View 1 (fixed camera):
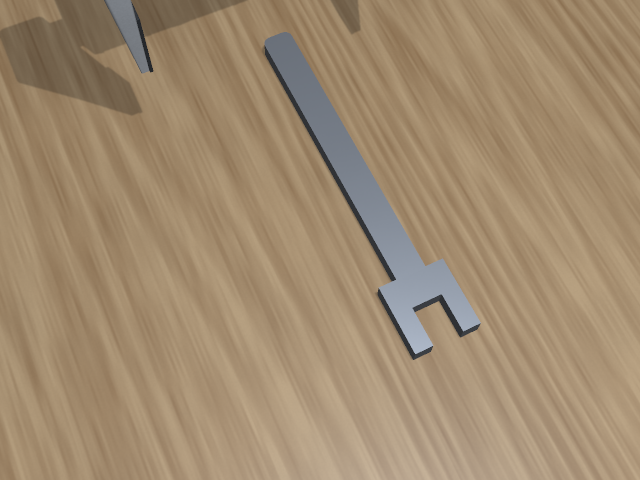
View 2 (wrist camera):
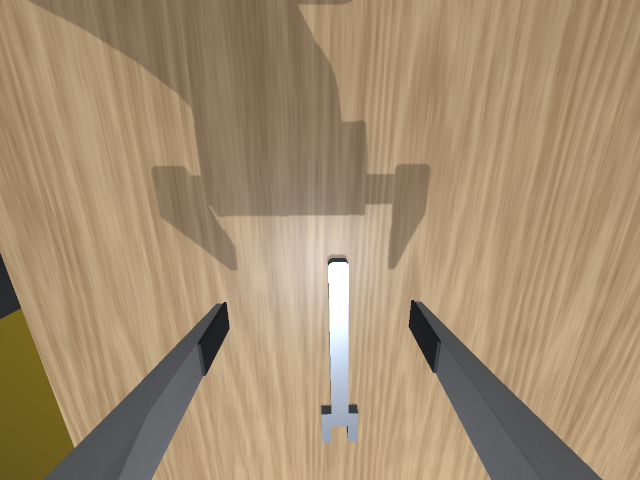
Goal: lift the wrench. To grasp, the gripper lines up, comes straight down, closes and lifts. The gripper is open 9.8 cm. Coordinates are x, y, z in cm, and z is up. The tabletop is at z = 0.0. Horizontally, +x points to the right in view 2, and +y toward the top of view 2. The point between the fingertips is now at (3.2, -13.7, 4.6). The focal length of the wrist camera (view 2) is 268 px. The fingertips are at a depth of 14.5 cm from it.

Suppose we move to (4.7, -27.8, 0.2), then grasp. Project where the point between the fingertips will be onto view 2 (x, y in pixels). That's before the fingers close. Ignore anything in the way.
(336, 429)

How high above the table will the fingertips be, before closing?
0.2 cm

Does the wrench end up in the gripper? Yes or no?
Yes
